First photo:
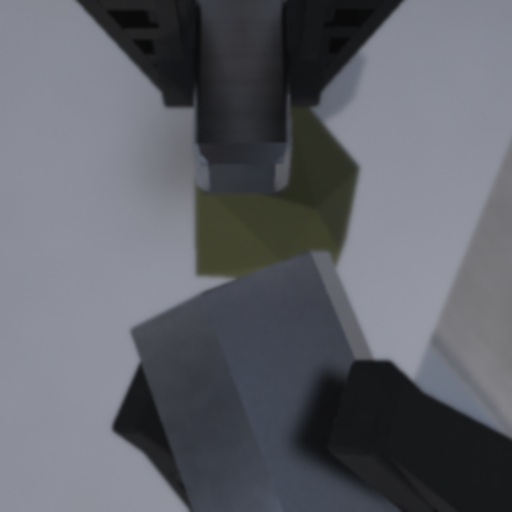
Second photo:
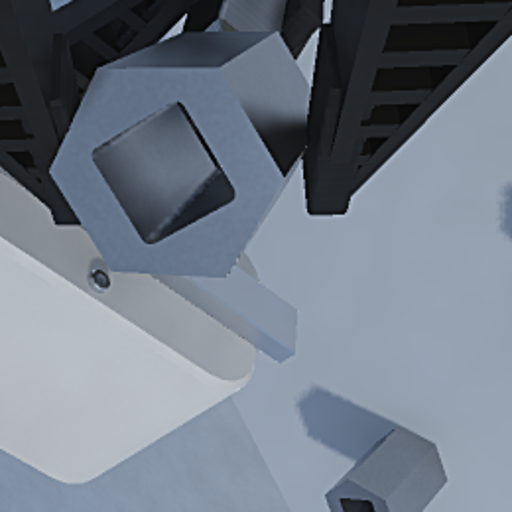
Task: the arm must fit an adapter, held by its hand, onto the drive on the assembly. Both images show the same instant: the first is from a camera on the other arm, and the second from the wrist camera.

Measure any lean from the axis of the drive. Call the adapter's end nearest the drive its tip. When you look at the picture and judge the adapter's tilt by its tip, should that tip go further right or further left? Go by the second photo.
The tip should go further left.
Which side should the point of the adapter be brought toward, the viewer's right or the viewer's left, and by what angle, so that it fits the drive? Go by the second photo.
The viewer's left, 11°
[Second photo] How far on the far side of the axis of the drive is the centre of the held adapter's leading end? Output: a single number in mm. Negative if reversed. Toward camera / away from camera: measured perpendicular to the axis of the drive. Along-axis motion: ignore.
-2.6
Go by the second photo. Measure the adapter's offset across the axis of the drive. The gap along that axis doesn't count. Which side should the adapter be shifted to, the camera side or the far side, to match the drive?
The far side, 2.6 mm.
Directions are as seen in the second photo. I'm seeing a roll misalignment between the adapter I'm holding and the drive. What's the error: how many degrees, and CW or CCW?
12° CW
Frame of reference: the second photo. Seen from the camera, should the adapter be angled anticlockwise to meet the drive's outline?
Yes
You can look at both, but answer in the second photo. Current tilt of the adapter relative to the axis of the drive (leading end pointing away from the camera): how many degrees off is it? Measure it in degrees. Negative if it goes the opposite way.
24
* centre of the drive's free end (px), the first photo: (242, 179)
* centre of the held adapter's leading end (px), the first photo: (232, 287)
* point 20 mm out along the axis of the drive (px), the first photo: (243, 330)
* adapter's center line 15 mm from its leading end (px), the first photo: (277, 403)
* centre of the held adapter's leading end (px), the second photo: (232, 114)
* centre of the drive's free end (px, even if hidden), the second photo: (222, 71)
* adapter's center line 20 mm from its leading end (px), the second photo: (197, 144)
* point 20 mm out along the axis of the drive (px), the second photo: (203, 151)
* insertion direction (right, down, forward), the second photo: [0.16, -0.68, 0.72]
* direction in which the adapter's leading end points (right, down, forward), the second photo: [0.27, -0.29, 0.92]
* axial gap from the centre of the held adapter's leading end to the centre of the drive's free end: 13.4 mm
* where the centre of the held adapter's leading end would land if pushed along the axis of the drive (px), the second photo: (243, 62)
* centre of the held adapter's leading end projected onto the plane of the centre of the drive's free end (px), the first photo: (232, 191)
